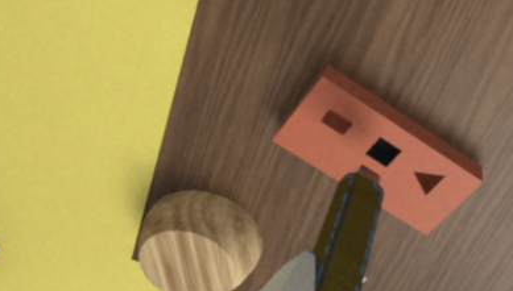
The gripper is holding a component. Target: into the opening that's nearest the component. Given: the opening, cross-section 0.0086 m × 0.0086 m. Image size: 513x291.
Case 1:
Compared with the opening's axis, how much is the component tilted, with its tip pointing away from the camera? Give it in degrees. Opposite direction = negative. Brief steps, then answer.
If it were straight, the component would be seen about 40° from end-on
It's seen about 41° from end-on
Its back end leans 41 - 40 = 1° farther from the camera, so its tip points closer to the camera
Answer: -1
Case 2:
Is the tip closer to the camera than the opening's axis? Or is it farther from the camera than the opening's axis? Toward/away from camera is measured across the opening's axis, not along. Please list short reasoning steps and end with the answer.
Tip at (365, 175), opening at (383, 152)
Gap along the axis ≈ 10.1 mm
Pushed straight in, it lands at (369, 155)
Its miss has a component of 5.9 px farther from the camera
Scale that way ≈ 2.4 px/mm
Offset = 5.9 / 2.4 = 2.5 mm
Answer: Farther
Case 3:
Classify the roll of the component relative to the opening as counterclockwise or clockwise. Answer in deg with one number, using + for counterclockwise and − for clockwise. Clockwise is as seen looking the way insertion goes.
2
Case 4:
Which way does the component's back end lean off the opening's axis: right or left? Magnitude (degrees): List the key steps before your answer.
Tip at (365, 175)
30 mm back along its center line: (343, 248)
If it were straight, that would be at (349, 248)
The difference has a component of 6.3 px left
At about 3.69 px/mm, that's 6.3 / 3.69 = 1.7 mm
Its back end leans asin(1.7 / 30) = 3° that way, so its tip points right
Answer: Left, 3°
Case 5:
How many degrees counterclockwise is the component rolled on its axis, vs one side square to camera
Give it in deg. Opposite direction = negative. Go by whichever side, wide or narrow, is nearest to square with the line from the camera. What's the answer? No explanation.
-19
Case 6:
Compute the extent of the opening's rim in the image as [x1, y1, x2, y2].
[365, 137, 401, 167]
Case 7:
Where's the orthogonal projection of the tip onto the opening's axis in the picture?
(379, 172)
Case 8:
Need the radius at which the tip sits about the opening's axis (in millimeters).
5.0 mm
